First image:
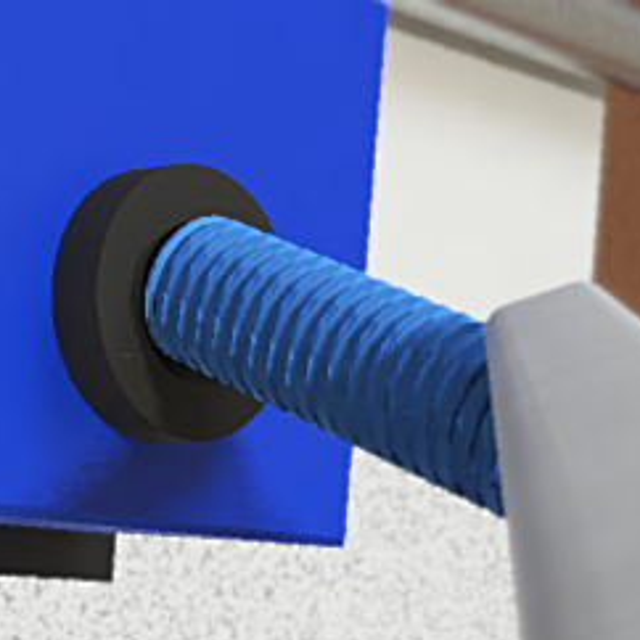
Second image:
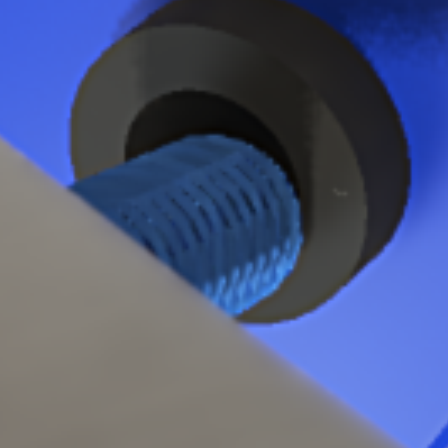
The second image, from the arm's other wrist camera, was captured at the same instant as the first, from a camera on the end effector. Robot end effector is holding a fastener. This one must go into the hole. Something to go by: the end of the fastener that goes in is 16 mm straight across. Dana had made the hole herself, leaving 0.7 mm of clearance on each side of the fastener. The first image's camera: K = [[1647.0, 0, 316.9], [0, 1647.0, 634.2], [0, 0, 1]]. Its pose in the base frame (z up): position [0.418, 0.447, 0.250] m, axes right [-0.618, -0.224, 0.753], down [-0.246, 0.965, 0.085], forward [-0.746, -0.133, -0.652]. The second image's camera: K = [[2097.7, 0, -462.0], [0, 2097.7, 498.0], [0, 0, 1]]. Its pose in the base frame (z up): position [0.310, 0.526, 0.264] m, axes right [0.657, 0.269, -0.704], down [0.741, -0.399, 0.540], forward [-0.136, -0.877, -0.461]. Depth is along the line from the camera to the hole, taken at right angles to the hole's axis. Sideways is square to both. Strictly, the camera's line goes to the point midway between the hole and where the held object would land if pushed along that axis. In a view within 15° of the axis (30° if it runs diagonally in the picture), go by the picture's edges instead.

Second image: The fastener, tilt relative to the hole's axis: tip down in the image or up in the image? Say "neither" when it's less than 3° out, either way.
down
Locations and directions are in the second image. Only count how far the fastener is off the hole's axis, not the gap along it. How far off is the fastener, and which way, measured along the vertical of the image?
3.2 mm toward the bottom
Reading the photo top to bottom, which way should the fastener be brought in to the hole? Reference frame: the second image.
Toward the top
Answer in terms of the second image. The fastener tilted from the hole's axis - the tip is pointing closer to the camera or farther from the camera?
farther
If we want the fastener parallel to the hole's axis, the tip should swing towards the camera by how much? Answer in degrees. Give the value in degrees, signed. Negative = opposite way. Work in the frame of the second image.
19
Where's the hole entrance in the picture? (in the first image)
x=200, y=304
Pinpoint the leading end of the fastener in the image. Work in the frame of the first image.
x=198, y=287
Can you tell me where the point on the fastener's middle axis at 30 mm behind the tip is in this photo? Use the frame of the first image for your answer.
x=410, y=382
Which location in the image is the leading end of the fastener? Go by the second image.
x=216, y=222
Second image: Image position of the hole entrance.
x=209, y=179
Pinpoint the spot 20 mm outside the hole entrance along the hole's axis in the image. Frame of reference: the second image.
x=76, y=292
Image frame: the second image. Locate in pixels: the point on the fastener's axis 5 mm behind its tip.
x=191, y=234
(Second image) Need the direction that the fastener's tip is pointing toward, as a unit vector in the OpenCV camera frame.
[0.65, -0.29, 0.70]
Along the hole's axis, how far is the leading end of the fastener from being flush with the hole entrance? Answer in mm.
2.6 mm
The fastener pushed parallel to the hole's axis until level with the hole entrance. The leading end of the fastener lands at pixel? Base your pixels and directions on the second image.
x=233, y=208
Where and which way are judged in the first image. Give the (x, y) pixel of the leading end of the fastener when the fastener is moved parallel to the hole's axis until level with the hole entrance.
x=180, y=288
